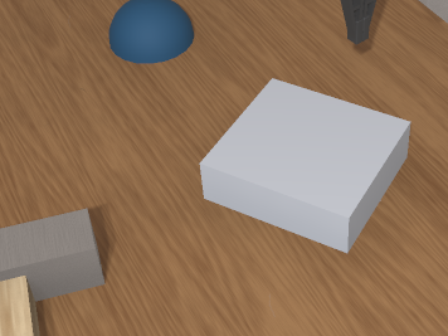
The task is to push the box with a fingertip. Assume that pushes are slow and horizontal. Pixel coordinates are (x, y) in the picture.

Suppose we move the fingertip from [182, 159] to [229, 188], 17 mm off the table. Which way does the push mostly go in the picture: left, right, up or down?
right

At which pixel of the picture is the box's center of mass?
[307, 160]

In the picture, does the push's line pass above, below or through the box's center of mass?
Below it

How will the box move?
It slides, and turns counterclockwise by about 15° (seen from above).
